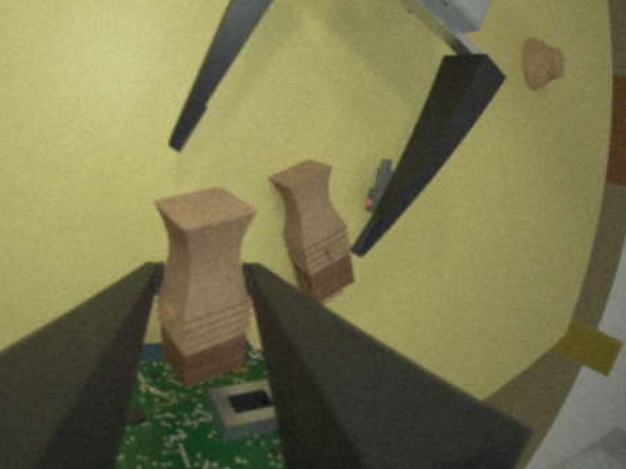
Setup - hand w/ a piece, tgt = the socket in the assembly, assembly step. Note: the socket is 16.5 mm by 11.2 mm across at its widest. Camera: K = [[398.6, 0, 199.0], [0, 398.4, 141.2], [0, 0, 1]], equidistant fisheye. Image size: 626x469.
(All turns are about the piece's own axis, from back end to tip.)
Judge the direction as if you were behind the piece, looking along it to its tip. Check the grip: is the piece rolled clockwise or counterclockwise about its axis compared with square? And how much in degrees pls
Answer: 30 deg counterclockwise

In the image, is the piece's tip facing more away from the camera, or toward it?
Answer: Away

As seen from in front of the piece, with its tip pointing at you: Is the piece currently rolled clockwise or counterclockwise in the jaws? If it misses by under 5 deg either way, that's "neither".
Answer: Clockwise

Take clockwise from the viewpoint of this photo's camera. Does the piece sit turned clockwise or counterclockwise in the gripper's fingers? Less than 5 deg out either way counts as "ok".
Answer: Counterclockwise

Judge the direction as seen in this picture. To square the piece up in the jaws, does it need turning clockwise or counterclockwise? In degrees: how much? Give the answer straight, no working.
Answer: 30 deg clockwise
